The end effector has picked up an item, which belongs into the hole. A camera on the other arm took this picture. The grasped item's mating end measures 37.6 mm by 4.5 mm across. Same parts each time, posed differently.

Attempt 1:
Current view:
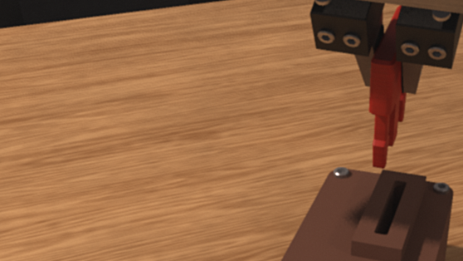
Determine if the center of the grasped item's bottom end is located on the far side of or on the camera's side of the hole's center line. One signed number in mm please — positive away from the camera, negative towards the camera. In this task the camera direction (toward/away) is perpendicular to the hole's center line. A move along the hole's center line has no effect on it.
-2.1
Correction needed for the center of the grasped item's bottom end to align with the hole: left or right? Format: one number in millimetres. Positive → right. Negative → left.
2.5
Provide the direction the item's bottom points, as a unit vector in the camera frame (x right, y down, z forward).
[0.02, 0.74, 0.67]

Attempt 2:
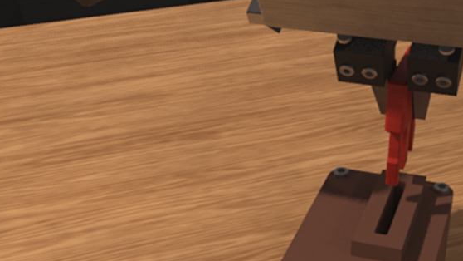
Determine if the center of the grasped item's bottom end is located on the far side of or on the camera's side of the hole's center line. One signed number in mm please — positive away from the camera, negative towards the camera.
17.7
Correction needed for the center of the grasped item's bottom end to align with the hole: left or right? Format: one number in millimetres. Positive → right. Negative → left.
-2.3
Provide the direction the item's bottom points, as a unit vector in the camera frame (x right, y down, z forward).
[-0.01, 0.83, 0.55]

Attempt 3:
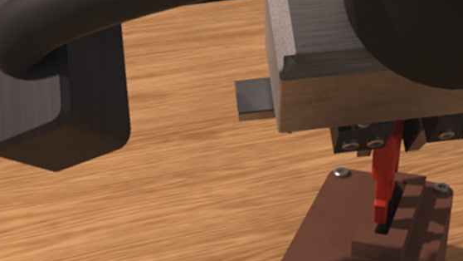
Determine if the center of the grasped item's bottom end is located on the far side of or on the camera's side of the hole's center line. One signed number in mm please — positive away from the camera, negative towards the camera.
1.6
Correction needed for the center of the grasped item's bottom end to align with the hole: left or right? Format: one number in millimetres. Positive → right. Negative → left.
2.2
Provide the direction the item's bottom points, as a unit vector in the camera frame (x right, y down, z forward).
[0.02, 0.71, 0.71]

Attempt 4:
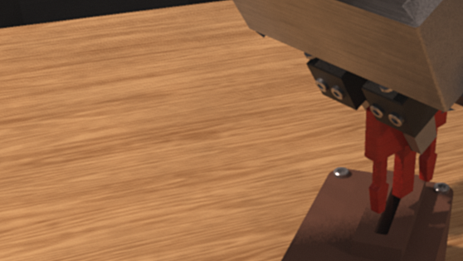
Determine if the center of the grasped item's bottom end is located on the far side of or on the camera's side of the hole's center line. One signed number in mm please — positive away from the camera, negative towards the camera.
-0.6
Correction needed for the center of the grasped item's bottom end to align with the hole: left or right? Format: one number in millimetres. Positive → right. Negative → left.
-4.0
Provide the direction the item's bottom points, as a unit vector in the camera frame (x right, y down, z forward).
[0.01, 0.81, 0.59]

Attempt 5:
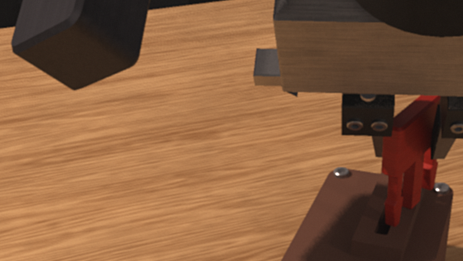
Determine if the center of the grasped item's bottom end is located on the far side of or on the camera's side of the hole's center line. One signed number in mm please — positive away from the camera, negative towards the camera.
2.2
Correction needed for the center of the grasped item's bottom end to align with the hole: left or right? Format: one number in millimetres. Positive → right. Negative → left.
-7.6
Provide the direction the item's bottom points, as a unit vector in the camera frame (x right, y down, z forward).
[0.01, 0.81, 0.59]

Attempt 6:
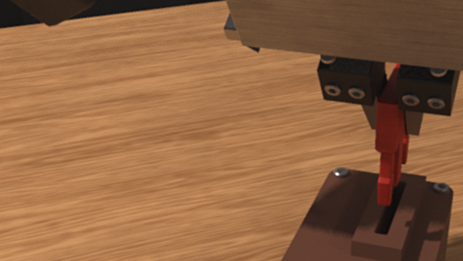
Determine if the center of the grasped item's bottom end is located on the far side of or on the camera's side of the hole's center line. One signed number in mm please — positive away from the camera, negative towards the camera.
0.0
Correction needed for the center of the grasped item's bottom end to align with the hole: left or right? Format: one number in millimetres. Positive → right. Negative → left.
0.0
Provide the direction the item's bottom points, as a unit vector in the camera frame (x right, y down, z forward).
[0.01, 0.81, 0.59]

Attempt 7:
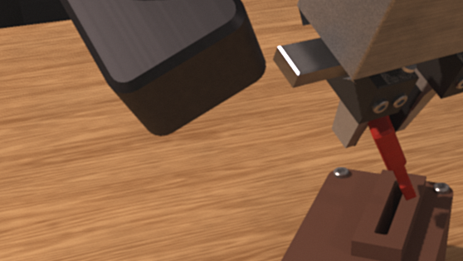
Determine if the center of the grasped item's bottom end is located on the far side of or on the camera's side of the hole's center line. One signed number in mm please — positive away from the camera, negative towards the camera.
10.0
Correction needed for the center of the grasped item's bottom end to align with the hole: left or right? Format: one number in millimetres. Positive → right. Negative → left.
-2.1
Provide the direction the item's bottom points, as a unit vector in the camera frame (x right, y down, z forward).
[0.35, 0.53, 0.77]
